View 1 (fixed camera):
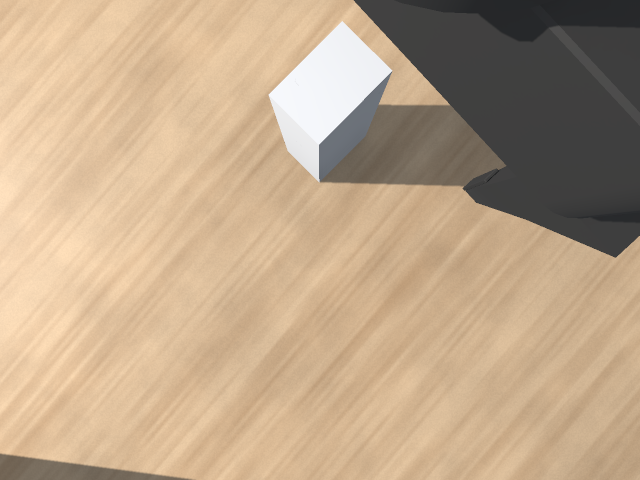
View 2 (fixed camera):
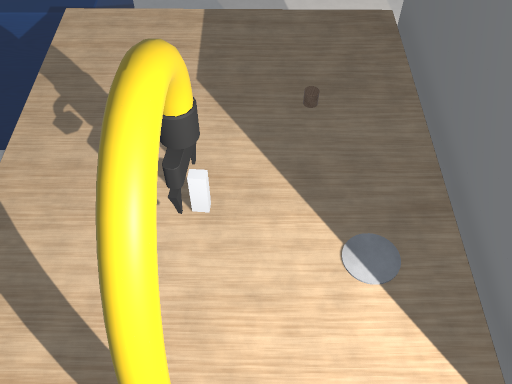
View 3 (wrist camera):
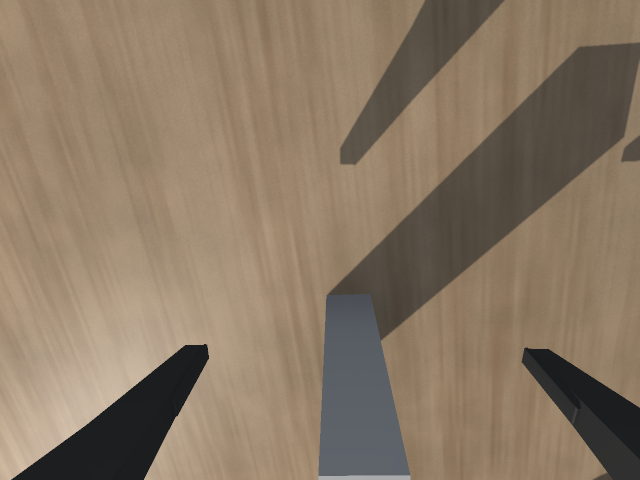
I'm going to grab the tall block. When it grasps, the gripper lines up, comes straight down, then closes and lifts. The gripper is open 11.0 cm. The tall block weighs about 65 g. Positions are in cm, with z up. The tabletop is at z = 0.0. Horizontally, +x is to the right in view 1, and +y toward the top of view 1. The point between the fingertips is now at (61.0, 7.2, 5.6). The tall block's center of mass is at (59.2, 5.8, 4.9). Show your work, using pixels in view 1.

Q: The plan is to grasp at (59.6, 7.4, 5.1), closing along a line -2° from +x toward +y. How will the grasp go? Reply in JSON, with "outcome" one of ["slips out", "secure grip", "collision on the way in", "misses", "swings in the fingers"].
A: Open fingertips: (203, 73) and (473, 83)
Their height above the table: 5.1 cm
Way in: clear.
The fingers overlap it by 4.6 cm from their tips.
They meet a corner or a slope.
That's too steep for friction to hold.
Answer: {"outcome": "slips out"}
